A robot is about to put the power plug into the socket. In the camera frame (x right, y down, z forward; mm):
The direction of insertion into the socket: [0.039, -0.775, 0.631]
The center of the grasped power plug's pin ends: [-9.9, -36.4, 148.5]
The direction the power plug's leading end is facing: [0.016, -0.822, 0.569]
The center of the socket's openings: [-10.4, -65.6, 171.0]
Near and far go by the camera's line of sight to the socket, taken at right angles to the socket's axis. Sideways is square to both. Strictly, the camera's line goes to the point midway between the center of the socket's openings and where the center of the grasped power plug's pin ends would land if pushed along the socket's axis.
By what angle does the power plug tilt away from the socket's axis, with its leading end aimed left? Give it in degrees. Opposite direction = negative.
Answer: +2

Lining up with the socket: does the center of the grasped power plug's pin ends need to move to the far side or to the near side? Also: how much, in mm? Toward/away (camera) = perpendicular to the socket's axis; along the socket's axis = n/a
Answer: 0.6 mm to the near side

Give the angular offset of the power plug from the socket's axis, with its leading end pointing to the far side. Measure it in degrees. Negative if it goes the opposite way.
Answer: -4

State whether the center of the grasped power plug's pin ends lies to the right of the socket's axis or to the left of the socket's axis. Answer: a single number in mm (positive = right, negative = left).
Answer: +2.1
